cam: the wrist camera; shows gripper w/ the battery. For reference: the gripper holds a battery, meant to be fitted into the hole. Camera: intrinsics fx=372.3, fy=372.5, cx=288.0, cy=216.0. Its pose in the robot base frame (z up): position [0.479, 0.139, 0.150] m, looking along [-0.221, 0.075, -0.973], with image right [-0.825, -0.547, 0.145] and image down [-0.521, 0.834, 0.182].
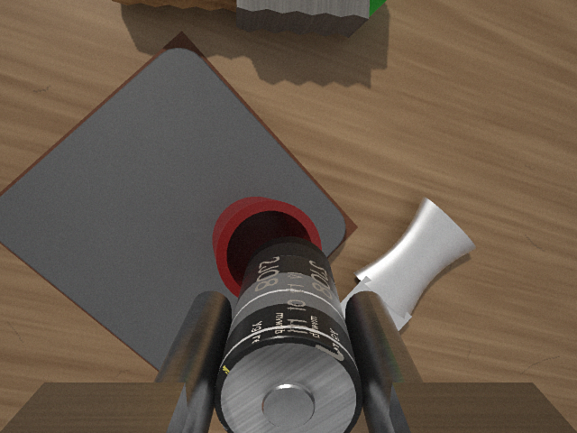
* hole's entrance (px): [270, 254]
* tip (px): [288, 276]
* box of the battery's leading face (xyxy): [245, 235, 331, 314]
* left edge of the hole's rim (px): [226, 256]
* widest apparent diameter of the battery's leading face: 86 px
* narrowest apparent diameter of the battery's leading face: 78 px
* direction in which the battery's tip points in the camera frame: [0.00, -0.28, 0.96]
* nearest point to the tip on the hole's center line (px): [274, 257]
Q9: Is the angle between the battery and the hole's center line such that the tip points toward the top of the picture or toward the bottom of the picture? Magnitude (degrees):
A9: up, 10.7 degrees
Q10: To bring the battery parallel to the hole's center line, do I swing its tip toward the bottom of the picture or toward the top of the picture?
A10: down
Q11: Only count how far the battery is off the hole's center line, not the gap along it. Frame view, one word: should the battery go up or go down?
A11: up
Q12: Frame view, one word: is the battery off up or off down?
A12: down
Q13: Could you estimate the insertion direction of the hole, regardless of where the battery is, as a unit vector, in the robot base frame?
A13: [0.03, 0.12, -0.99]
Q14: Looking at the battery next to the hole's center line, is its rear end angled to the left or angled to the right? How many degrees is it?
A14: left, 13.4 degrees
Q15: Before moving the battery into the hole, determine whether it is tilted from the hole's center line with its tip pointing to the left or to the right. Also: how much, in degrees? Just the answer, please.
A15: right, 13.4 degrees
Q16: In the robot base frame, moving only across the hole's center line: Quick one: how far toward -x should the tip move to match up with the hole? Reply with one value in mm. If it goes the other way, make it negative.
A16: -7.0
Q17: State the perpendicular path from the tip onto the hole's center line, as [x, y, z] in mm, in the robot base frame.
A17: [7.0, -2.7, -0.1]
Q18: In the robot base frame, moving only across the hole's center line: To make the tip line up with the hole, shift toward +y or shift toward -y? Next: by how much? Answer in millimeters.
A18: -y, 2.7 mm
